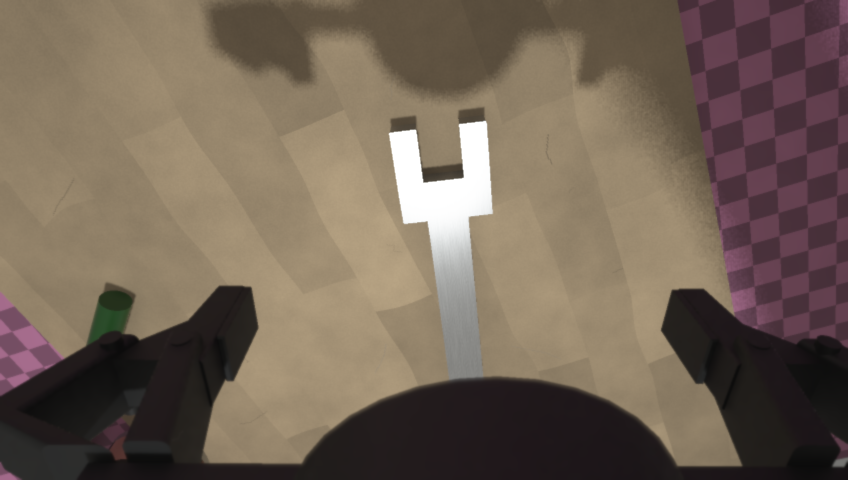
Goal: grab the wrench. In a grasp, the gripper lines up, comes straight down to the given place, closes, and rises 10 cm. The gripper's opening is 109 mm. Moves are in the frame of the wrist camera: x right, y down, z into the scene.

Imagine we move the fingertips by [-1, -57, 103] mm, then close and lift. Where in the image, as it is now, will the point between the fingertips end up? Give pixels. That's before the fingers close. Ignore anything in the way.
[441, 156]

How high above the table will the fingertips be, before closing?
7 mm

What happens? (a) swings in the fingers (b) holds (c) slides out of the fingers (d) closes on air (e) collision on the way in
a

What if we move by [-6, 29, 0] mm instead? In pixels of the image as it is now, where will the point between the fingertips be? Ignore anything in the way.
[437, 415]

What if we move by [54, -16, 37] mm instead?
[612, 247]

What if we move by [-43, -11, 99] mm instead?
[351, 255]

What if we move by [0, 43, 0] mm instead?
[460, 468]

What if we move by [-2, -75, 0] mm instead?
[453, 26]

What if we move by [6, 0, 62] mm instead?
[465, 287]
